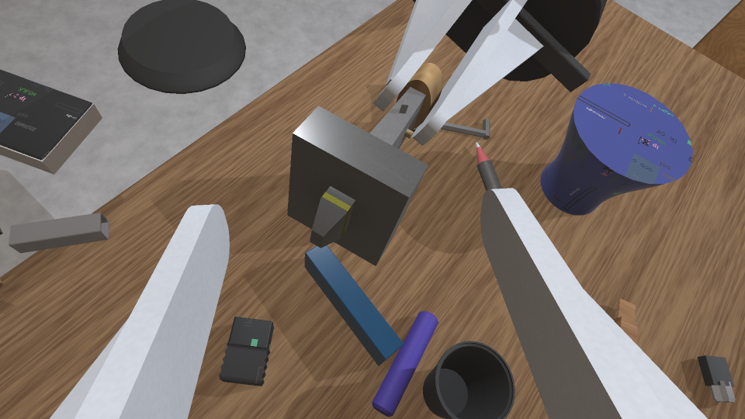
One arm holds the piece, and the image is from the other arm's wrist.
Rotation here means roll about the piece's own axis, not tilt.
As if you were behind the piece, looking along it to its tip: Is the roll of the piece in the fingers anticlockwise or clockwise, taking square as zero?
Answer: Clockwise

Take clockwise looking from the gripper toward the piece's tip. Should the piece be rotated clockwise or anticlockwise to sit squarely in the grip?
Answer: Anticlockwise

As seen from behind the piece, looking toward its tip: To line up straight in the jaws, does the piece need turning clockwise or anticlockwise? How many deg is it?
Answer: 18.1° anticlockwise

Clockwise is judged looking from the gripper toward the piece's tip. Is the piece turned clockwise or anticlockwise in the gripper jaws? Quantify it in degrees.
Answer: 18.1° clockwise
